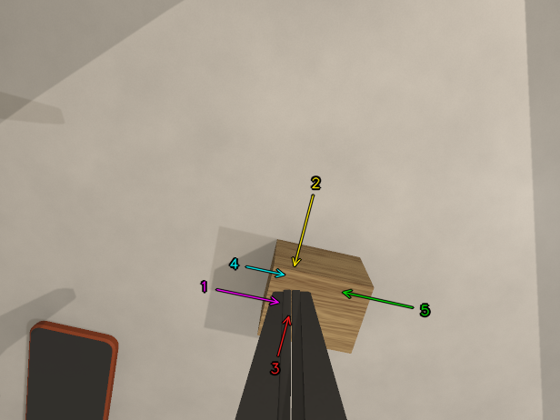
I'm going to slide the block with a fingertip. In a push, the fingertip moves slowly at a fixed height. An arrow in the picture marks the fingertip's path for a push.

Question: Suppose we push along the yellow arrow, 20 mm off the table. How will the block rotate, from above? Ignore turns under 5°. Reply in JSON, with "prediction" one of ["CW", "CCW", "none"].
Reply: {"prediction": "CCW"}
